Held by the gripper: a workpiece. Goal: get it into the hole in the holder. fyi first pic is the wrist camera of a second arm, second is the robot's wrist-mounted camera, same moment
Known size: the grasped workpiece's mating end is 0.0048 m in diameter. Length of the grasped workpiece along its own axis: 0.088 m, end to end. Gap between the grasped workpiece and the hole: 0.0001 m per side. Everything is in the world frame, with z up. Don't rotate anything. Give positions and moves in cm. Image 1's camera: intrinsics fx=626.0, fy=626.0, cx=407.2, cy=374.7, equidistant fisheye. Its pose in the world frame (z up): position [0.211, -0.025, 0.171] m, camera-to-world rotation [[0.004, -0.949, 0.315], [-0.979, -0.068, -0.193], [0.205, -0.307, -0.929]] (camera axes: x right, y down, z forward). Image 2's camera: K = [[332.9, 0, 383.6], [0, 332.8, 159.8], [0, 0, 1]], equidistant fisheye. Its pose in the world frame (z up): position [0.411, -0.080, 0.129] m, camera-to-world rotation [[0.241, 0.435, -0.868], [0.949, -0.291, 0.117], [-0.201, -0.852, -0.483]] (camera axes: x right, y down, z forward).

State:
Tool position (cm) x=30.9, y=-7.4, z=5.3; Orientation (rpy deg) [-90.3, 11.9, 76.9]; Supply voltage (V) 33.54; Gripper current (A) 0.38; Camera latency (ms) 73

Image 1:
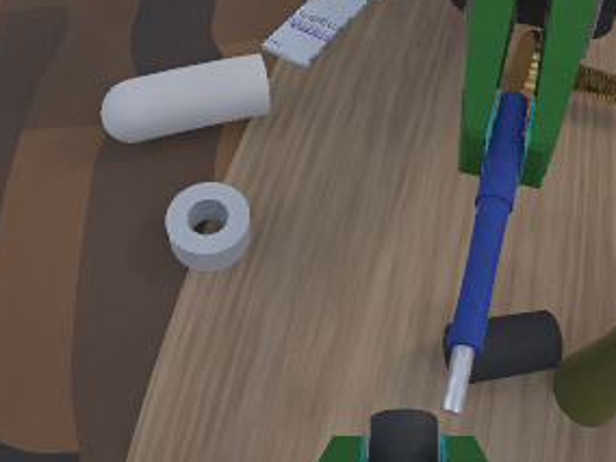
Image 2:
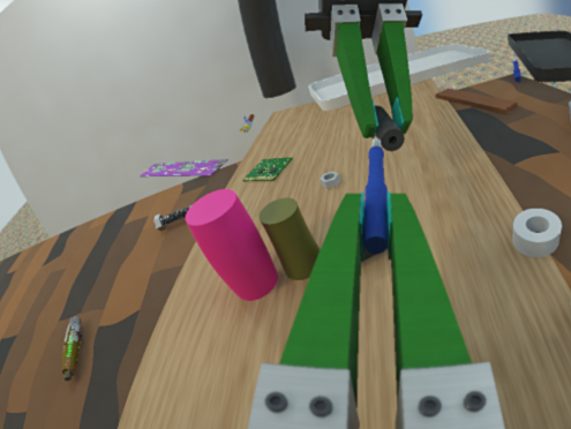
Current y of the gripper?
-7.4
